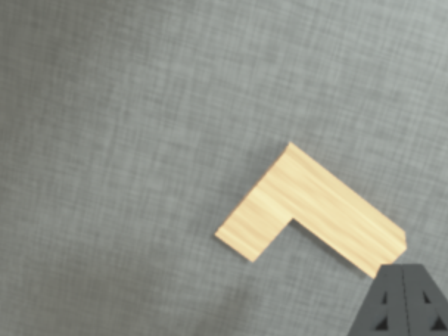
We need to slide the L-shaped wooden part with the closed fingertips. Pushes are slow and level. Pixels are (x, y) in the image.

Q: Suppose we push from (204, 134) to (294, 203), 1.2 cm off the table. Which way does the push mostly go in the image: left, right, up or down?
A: right

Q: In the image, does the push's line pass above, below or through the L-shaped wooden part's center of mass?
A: Through it

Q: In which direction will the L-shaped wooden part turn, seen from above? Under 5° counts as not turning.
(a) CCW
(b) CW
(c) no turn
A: c
